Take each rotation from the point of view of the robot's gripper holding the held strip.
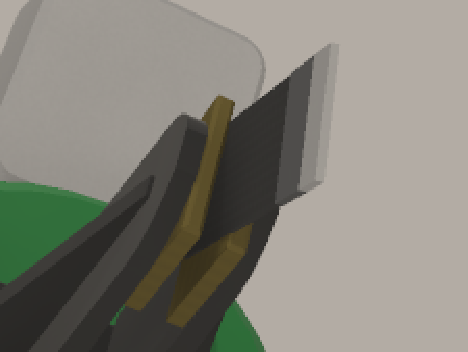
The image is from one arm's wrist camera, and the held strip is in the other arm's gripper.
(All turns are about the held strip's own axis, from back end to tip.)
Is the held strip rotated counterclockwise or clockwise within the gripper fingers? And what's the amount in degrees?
Clockwise, 12 degrees
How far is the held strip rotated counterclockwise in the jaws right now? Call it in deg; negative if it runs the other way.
-12
